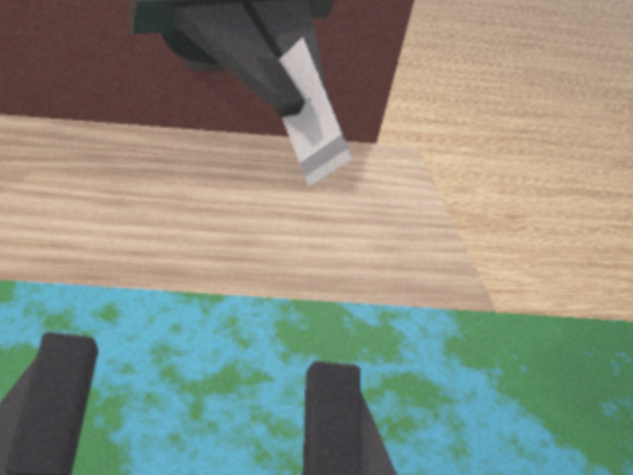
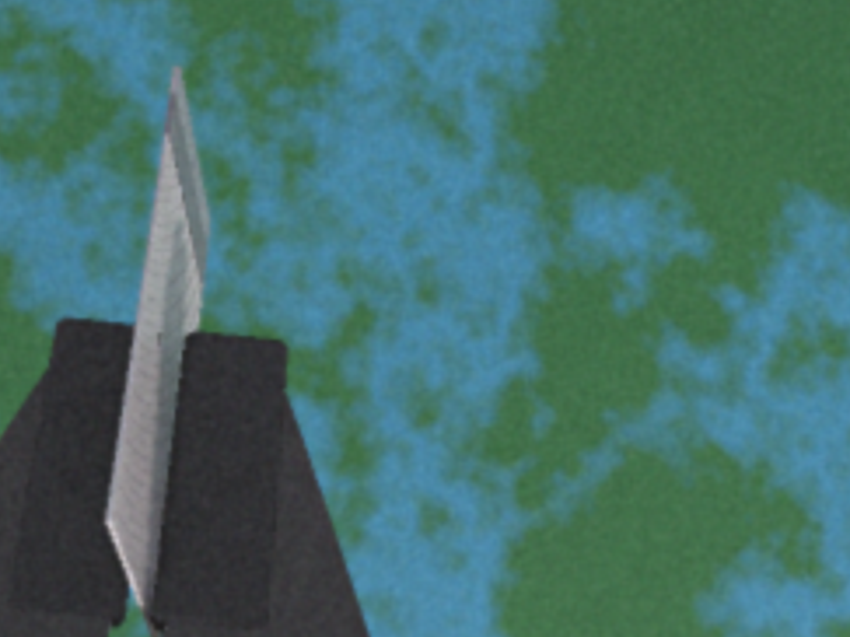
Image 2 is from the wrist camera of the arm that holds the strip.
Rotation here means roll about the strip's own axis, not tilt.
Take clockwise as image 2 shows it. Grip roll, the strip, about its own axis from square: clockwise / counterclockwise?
counterclockwise

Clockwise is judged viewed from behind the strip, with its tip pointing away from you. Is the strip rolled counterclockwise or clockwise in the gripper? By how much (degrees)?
counterclockwise, 13 degrees
